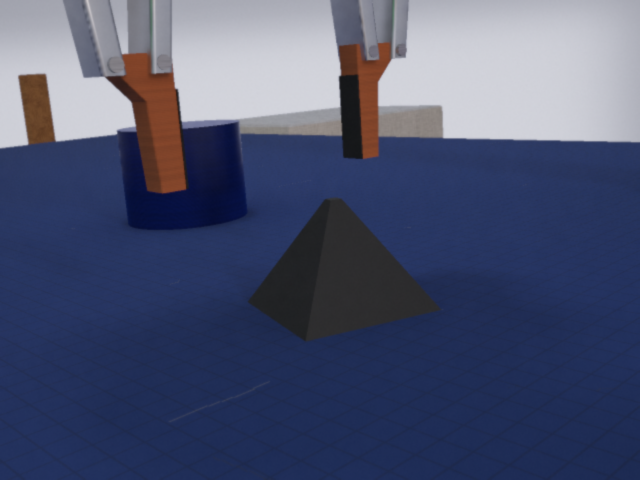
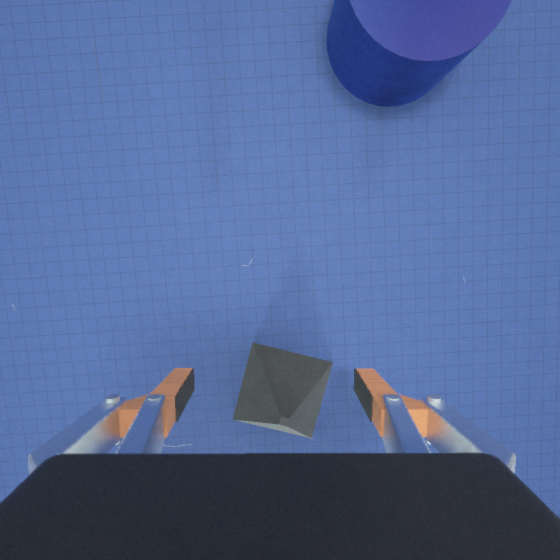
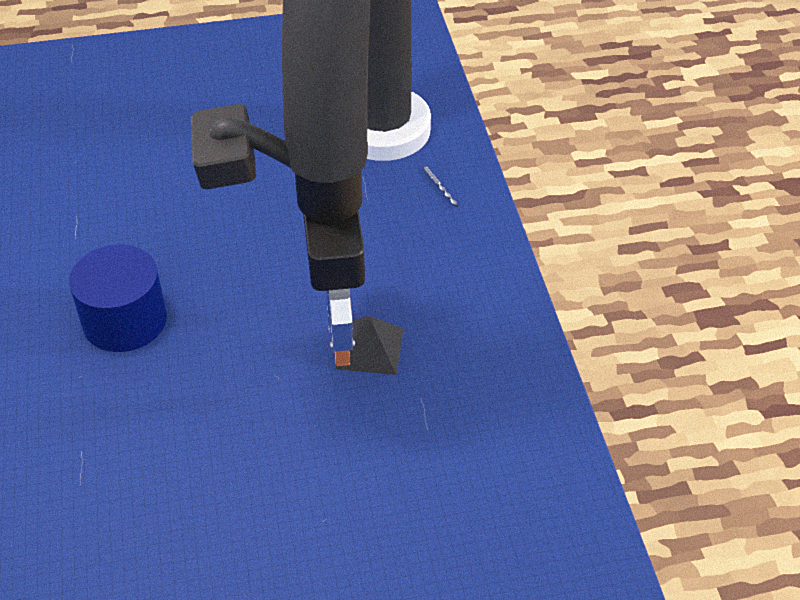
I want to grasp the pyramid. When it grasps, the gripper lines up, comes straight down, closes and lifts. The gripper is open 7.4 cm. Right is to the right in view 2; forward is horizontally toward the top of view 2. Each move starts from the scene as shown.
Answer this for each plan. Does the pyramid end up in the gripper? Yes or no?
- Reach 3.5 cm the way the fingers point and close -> No
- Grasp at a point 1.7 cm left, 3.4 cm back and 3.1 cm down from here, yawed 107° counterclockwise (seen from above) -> No
